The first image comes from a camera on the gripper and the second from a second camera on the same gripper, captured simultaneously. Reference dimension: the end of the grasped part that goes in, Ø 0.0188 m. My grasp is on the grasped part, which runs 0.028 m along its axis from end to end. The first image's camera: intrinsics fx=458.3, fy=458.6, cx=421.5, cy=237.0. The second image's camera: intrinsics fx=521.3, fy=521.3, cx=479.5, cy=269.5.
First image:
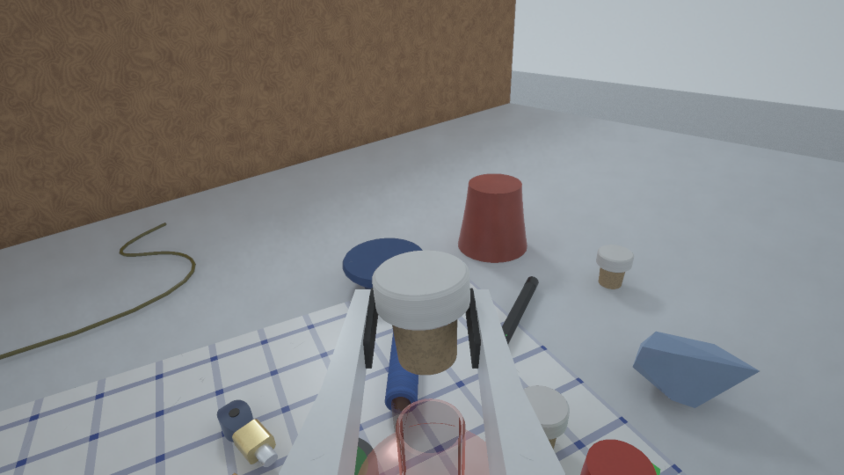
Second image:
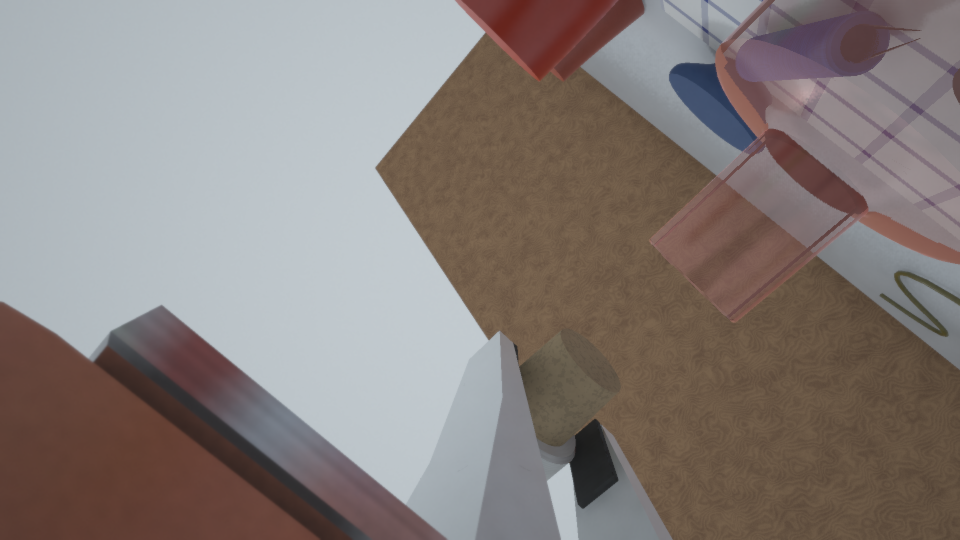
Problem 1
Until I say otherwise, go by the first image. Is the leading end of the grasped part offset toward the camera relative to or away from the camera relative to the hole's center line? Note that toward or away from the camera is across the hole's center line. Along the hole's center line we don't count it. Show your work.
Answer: The first image: leading end at [427, 354], hole at [430, 425]
The second image: leading end at [590, 359], hole at [689, 280]
Let g be the gap along the axis, d the offset away from the first image's camera, and s the offset to the right in the first image
s ≈ -0.1 mm
In the first image it looks 19.2 mm out along the axis: 0.63 g + 0.78 d = 19.2
In the second image it looks 25.9 mm out along the axis: 1.0 g - 0.02 d + 0.01 s = 25.9
Solving: g = 26.0 mm, d = 3.6 mm
Final answer: Away
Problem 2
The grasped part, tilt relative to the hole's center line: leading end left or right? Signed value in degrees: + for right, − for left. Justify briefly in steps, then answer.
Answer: Leading end at [427, 354]
20 mm back along its center line: [422, 297]
If it were straight, that would be at [425, 299]
The difference has a component of 2.9 px left
At about 3.64 px/mm, that's 2.9 / 3.64 = 0.8 mm
Its back end leans asin(0.8 / 20) = 2° that way, so its leading end points right
Final answer: 2
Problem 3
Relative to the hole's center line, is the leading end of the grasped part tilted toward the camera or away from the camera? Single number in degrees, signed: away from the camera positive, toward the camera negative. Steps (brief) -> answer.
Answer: If it were straight, the grasped part would be seen about 47° from end-on
It's seen about 51° from end-on
Its back end leans 51 - 47 = 4° away from the camera, so its leading end points toward the camera
Final answer: -4
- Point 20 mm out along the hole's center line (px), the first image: [428, 379]
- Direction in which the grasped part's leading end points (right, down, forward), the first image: [0.07, 0.90, 0.42]
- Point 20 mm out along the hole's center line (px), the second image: [613, 348]
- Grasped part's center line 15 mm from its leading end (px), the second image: [543, 401]
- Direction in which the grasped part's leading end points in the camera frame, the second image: [0.63, -0.70, -0.35]
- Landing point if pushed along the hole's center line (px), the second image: [684, 275]
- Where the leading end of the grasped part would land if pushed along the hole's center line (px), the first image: [429, 415]
